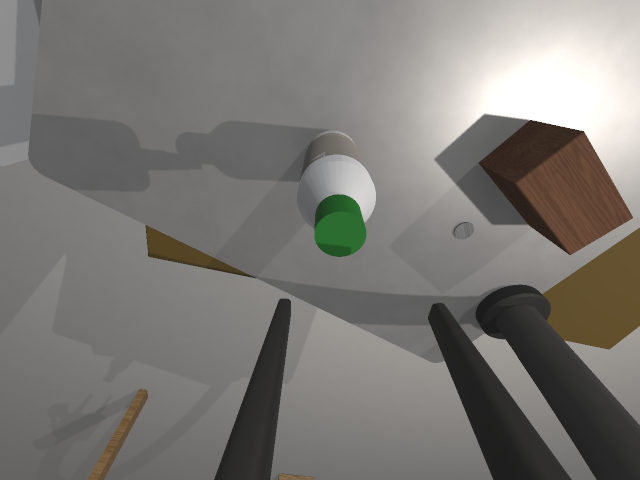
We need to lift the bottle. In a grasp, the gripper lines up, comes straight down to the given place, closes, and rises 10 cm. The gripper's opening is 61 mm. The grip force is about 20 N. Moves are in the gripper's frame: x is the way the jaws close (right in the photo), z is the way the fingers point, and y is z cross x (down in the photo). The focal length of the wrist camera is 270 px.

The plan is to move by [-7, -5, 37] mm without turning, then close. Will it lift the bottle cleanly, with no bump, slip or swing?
No
